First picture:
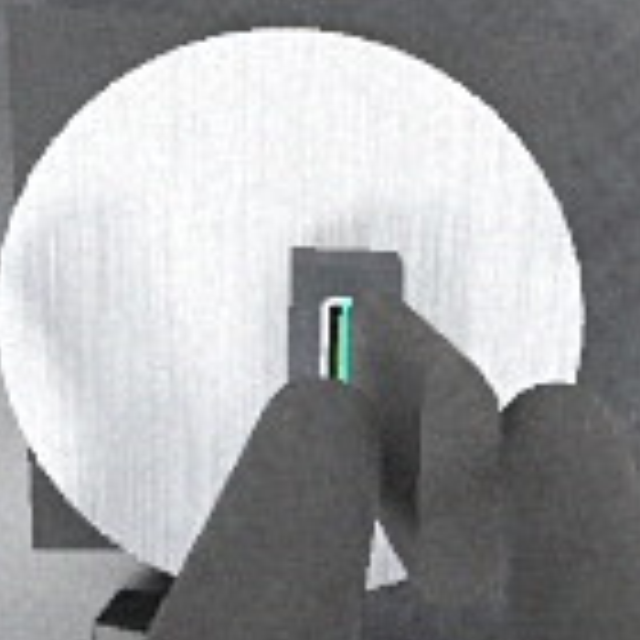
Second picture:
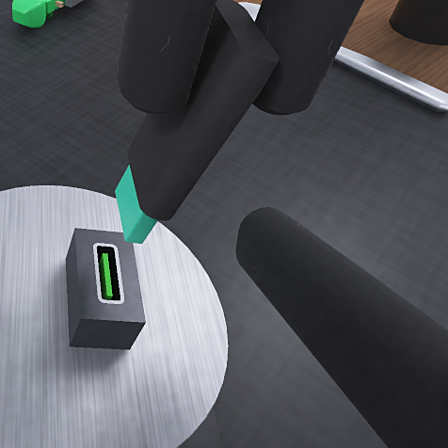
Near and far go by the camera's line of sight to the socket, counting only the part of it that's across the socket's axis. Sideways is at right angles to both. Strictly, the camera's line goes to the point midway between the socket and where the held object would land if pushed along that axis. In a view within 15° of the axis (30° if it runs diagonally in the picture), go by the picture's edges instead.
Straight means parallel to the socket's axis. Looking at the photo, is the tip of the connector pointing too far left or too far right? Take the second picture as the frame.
It's pointing too far left.
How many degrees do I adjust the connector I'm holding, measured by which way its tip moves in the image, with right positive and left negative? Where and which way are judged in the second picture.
7°
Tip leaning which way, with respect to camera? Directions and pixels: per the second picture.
Toward the camera.
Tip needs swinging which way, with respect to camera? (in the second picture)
Away from the camera.
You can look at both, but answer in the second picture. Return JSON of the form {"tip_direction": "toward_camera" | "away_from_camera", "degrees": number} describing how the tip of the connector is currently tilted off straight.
{"tip_direction": "toward_camera", "degrees": 3}
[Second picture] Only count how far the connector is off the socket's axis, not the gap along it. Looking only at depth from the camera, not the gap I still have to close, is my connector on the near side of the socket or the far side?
It's on the far side.
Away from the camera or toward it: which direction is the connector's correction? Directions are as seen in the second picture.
Toward the camera.
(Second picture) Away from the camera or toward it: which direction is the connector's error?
Away from the camera.
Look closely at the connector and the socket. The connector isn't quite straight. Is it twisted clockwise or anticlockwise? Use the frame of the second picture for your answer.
anticlockwise
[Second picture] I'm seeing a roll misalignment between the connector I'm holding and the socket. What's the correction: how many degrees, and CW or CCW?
2° CW
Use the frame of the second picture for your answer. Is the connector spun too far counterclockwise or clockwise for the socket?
Counterclockwise
